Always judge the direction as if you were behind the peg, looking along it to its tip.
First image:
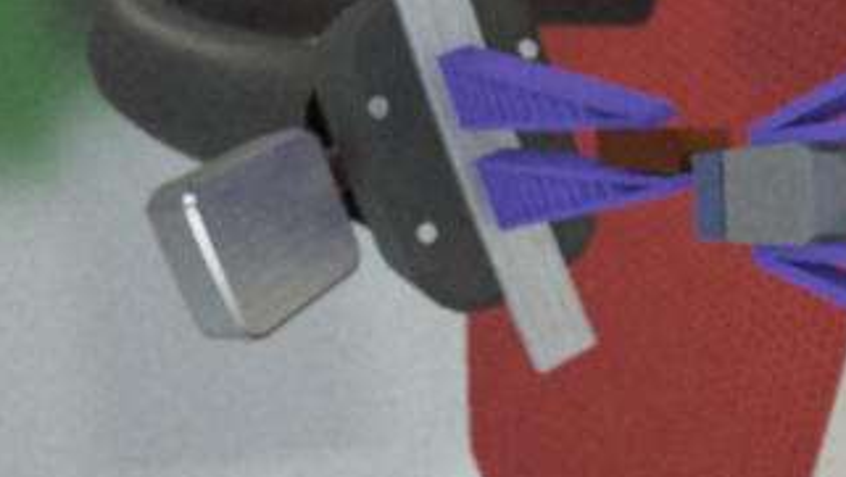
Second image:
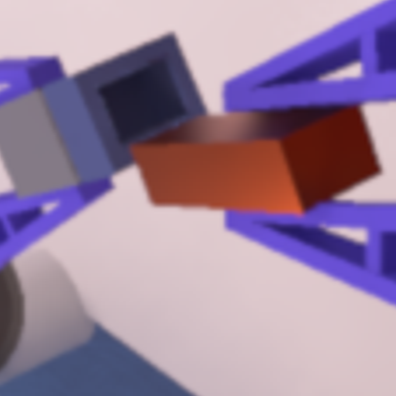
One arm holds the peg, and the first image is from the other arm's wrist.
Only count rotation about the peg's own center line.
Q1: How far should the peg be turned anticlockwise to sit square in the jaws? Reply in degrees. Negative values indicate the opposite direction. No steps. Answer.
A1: -20
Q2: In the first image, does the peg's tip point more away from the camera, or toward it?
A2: toward
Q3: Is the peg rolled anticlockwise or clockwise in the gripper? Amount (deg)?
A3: 20 degrees anticlockwise
